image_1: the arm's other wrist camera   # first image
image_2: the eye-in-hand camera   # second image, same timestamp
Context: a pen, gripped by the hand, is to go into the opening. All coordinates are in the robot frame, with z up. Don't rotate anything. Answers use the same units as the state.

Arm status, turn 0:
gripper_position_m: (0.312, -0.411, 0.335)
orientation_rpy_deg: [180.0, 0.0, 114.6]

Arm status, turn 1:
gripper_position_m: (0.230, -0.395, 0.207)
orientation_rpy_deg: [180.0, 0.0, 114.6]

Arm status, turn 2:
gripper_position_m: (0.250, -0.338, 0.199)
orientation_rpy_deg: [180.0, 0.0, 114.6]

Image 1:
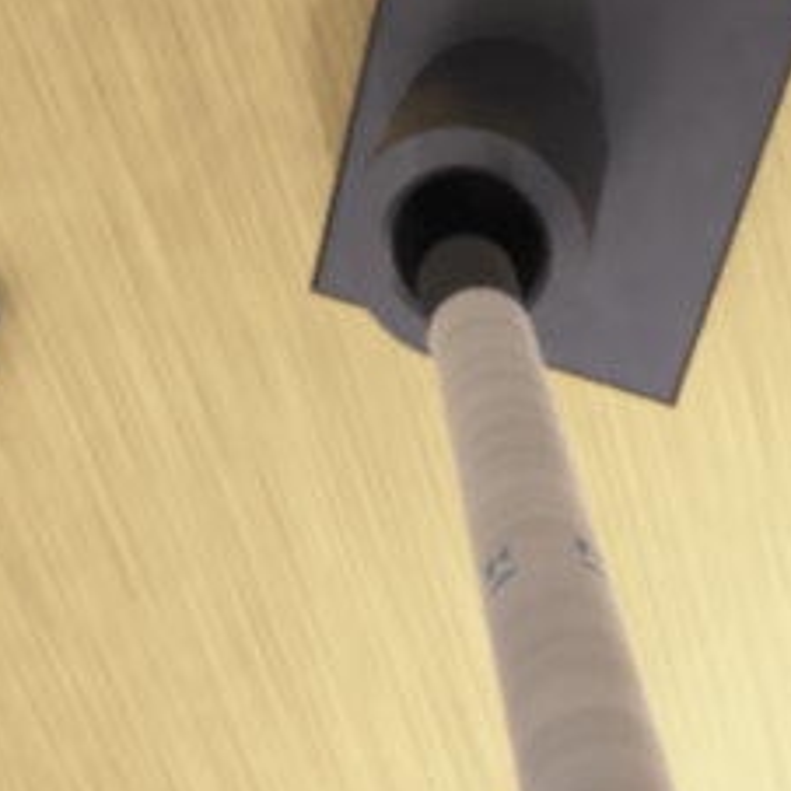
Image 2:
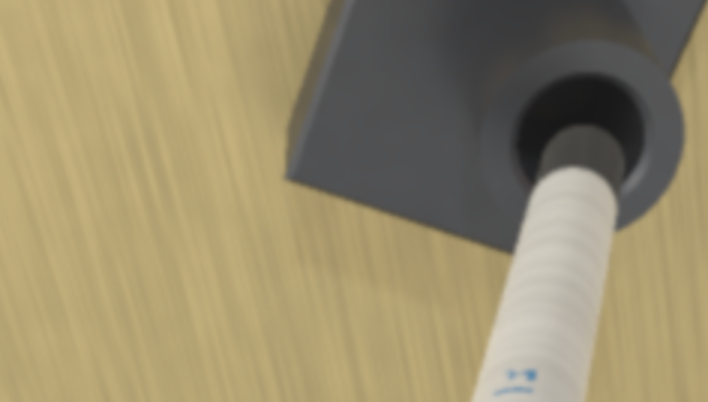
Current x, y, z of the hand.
(0.250, -0.338, 0.199)

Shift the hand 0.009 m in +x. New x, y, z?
(0.259, -0.338, 0.199)
